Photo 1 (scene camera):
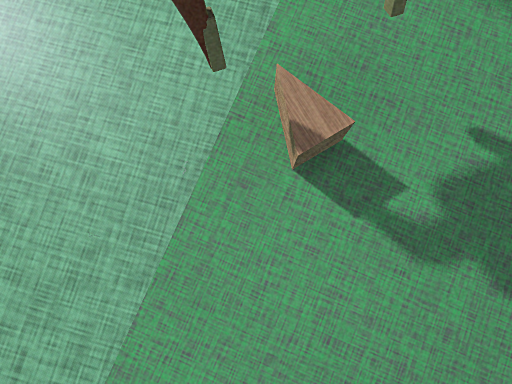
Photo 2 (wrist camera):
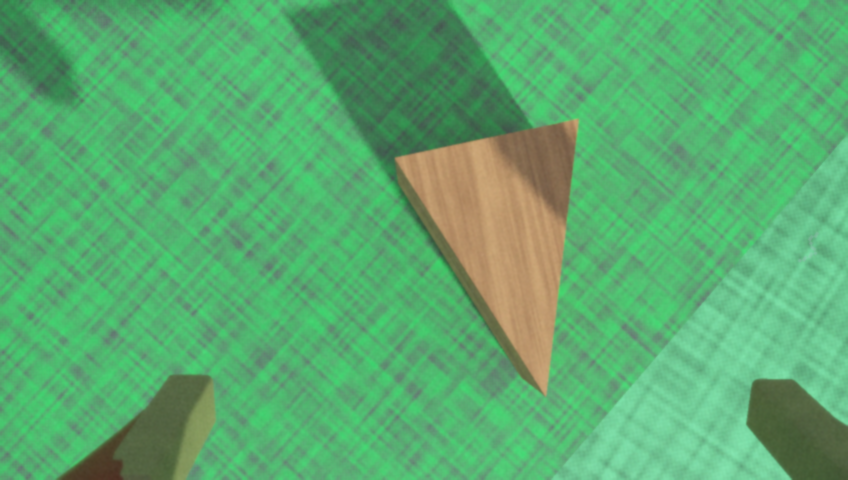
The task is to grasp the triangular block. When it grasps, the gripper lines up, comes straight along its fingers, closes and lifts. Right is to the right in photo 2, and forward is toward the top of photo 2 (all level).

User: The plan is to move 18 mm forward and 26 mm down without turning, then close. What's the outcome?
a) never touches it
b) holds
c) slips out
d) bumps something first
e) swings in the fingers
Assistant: b

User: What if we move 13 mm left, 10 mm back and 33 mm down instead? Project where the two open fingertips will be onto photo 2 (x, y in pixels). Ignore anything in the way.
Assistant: (192, 425) and (602, 428)
